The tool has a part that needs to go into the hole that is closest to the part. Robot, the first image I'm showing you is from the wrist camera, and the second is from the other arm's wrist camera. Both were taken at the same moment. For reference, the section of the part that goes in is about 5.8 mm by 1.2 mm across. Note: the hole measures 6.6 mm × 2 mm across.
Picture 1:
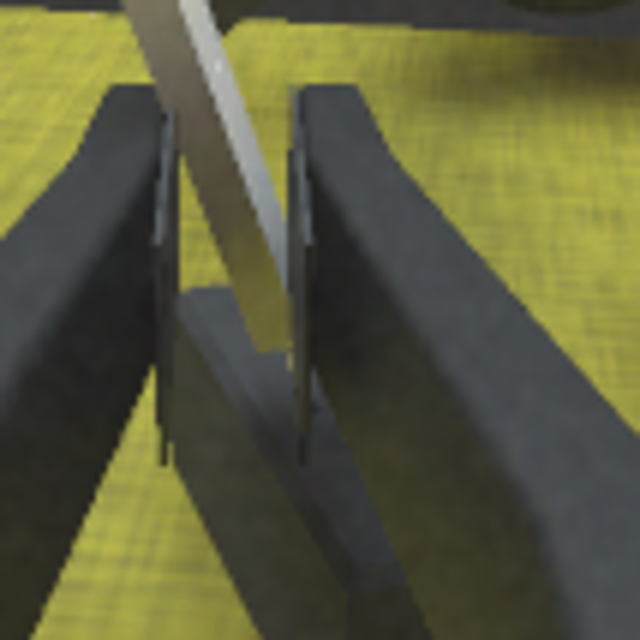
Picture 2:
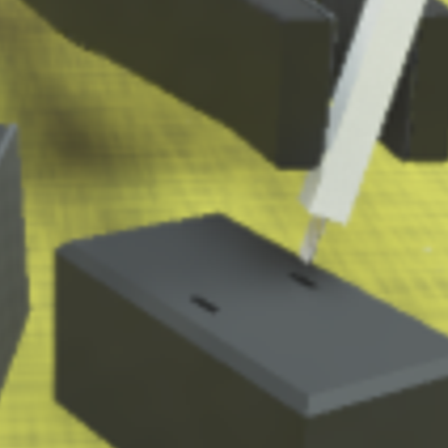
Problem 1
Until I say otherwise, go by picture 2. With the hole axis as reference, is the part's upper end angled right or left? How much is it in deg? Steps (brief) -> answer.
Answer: Tip at (305, 258)
30 mm back along its center line: (370, 73)
If it were straight, that would be at (315, 69)
The difference has a component of 54.9 px right
At about 6.64 px/mm, that's 54.9 / 6.64 = 8.3 mm
Its upper end leans asin(8.3 / 30) = 16° that way, so its tip points left
=> right, 16°
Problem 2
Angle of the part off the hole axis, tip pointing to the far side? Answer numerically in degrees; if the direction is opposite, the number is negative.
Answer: -10
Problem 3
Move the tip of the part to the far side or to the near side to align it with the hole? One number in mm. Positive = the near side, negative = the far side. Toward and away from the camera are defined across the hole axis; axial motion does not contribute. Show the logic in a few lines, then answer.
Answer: Picture 2: tip at (305, 258), hole at (303, 281)
Picture 1: tip at (305, 376), hole at (305, 401)
Let g be the gap along the axis, d the offset away from picture 2's camera, and s the offset to the right in picture 2
s ≈ 0.1 mm
In picture 2 it looks 3.5 mm out along the axis: 0.93 g + 0.38 d = 3.5
In picture 1 it looks 2.9 mm out along the axis: 0.85 g - 0.5 d + 0.15 s = 2.9
Solving: g = 3.6 mm, d = 0.4 mm
=> 0.4
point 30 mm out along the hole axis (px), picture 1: (311, 178)
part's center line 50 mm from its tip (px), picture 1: (170, 15)
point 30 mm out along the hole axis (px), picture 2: (314, 93)
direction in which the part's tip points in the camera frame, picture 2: [-0.33, 0.93, 0.15]
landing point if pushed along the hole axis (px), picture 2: (304, 280)
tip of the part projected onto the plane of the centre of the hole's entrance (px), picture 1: (304, 402)
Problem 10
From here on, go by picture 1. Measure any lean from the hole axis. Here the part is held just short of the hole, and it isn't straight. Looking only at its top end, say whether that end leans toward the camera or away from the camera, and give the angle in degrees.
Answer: Toward the camera, 5°
